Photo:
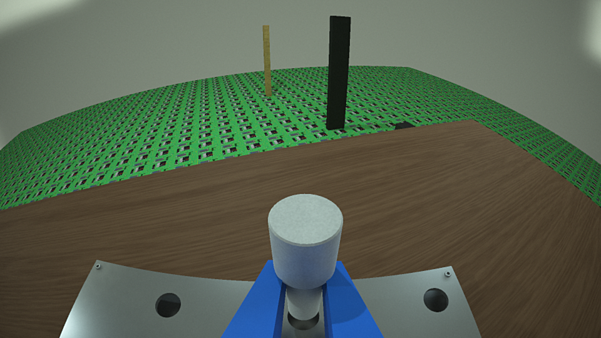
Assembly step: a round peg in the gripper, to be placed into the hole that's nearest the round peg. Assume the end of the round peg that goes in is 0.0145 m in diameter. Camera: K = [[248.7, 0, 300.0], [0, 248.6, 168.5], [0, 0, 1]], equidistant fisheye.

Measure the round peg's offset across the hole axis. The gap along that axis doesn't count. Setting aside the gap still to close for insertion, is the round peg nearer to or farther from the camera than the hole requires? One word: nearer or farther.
farther
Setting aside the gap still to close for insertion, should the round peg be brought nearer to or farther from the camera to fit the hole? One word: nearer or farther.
nearer
